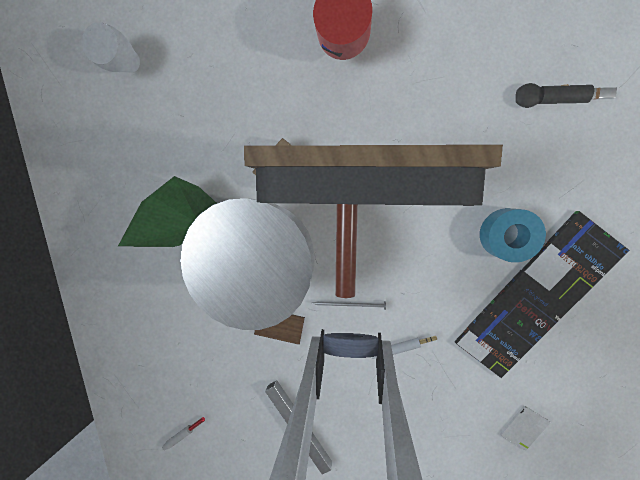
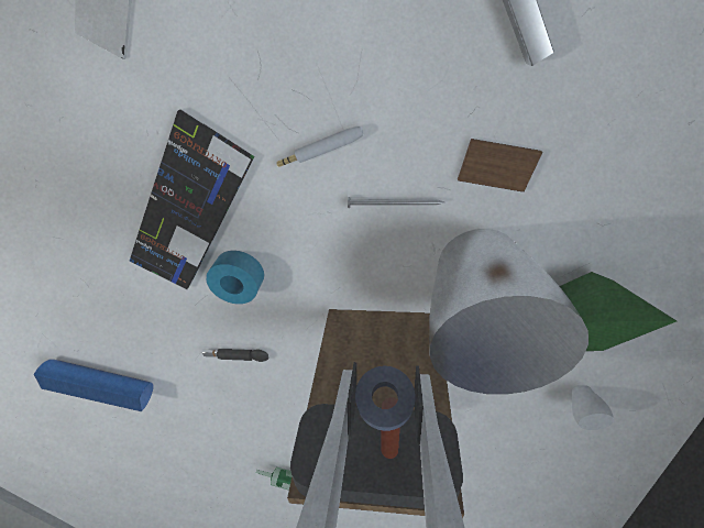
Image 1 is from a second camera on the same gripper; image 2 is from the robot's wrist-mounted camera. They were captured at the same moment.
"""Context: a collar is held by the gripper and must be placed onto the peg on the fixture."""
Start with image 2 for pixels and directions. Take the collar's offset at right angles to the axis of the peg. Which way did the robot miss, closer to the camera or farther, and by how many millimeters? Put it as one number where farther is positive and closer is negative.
-6.8 mm
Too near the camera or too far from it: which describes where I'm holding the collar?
Too near the camera.
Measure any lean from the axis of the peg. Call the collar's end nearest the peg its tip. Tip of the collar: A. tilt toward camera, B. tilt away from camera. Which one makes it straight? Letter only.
A
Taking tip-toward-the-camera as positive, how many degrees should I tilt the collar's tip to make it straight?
19 degrees
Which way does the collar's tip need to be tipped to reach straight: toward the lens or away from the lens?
Toward the lens, by 19°.
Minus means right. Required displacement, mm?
-2.8 mm
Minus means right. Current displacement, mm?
2.8 mm
